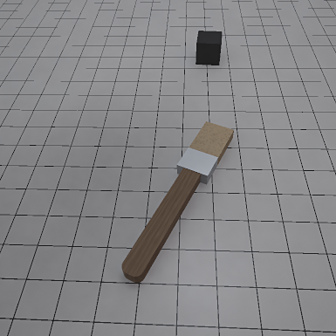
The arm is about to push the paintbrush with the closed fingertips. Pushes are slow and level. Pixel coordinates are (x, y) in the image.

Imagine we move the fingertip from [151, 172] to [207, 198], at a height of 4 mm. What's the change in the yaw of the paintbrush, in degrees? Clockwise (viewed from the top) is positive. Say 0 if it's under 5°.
-25
